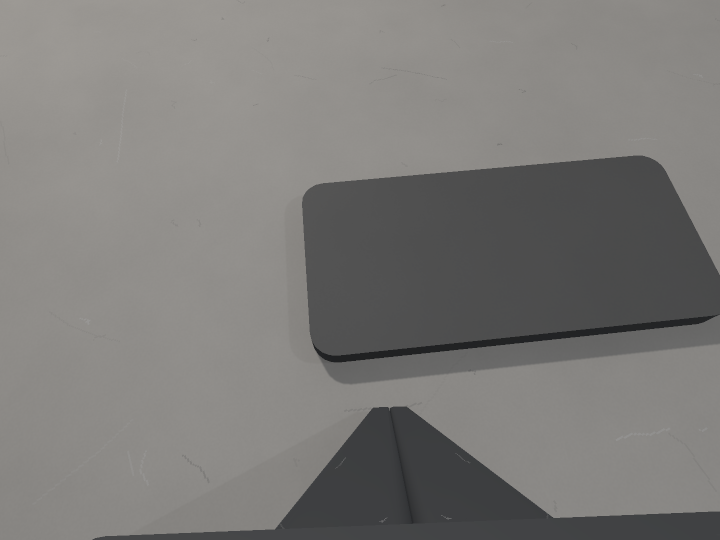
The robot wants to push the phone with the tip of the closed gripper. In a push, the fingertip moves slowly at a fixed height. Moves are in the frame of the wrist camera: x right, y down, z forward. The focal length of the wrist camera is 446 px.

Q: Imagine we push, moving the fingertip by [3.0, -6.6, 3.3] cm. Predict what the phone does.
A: It slides, and turns clockwise by about 25° (seen from above).
